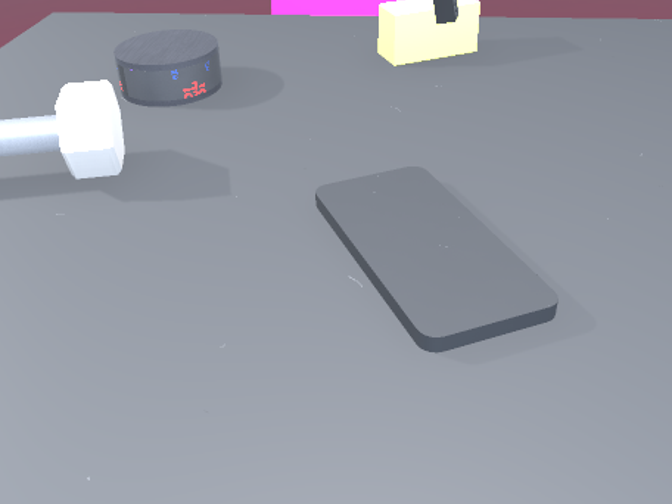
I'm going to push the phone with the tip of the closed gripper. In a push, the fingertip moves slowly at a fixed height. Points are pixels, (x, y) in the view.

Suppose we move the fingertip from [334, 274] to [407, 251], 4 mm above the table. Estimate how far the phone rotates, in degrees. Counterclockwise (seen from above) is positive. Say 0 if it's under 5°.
0
